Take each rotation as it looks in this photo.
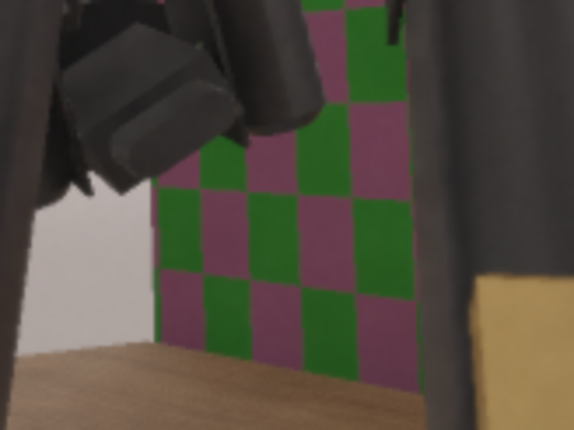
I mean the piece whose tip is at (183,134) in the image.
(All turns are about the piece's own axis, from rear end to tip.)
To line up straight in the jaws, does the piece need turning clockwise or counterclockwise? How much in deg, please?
Clockwise, 17°
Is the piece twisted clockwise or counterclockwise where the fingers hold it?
Counterclockwise
